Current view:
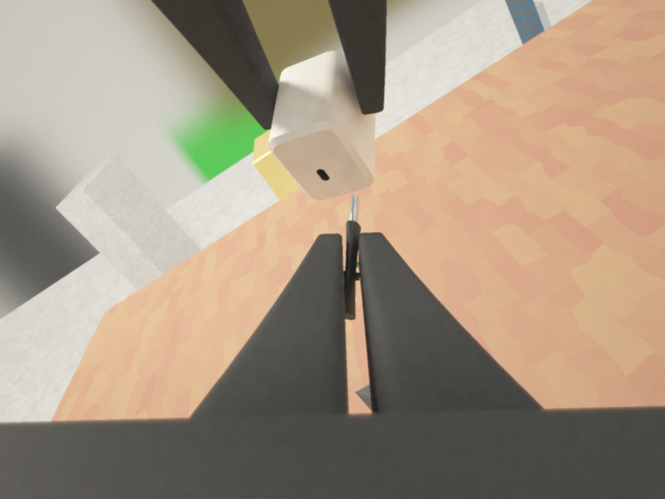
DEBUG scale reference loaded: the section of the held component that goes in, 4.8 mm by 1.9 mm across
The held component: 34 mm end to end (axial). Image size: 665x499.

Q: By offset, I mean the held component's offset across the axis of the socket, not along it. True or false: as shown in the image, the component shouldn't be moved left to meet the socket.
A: False
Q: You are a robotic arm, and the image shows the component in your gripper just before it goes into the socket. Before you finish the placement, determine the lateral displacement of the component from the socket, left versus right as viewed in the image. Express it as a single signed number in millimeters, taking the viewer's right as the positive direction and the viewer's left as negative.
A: +9.8 mm
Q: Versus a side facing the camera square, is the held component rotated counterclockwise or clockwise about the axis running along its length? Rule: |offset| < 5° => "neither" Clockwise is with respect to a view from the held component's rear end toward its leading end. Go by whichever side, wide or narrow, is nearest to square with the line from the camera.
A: Counterclockwise
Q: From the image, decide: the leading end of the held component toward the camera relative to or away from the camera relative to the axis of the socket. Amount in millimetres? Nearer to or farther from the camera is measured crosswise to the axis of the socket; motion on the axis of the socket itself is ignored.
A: Toward, 1.9 mm
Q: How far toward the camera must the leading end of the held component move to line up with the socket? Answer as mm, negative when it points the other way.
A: -1.9
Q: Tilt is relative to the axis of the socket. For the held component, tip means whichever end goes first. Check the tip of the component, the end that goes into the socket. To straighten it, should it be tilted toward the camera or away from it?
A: Away from it
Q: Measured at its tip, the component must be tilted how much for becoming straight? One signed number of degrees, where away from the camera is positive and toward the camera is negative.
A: +15°
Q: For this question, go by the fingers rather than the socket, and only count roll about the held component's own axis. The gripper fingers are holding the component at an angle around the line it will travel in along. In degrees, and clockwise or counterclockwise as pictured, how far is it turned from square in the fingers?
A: 10 degrees, counterclockwise
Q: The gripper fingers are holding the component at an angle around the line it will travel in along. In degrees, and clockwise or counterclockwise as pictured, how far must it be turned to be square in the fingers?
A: 10 degrees, clockwise
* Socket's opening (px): (323, 174)
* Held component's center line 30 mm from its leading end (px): (348, 302)
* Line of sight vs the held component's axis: 67°
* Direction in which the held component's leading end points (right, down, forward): [0.07, -0.95, 0.30]
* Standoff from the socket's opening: 9.0 mm
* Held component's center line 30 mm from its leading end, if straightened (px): (350, 292)
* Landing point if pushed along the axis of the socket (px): (356, 173)
